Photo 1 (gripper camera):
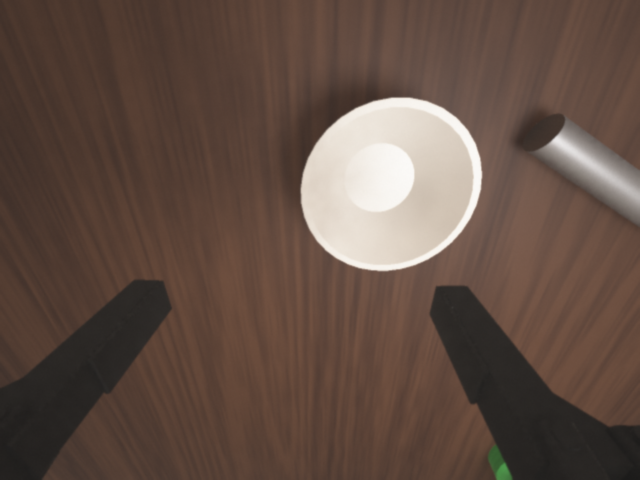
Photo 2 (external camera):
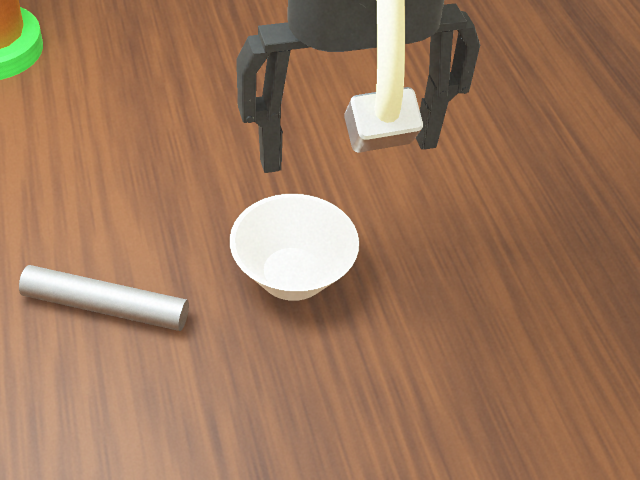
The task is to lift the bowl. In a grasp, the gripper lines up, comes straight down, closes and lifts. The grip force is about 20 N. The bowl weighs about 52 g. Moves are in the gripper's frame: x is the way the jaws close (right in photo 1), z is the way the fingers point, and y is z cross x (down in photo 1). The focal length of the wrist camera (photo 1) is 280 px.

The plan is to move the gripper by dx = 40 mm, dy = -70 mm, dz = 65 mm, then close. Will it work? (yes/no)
no

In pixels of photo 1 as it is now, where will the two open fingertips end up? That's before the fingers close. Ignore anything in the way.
(288, 82) and (503, 82)

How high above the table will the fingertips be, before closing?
26 mm

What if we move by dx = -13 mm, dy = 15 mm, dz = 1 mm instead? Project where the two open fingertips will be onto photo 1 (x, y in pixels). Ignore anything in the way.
(147, 322) and (391, 328)

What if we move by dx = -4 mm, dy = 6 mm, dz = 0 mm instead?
(162, 307) and (418, 313)
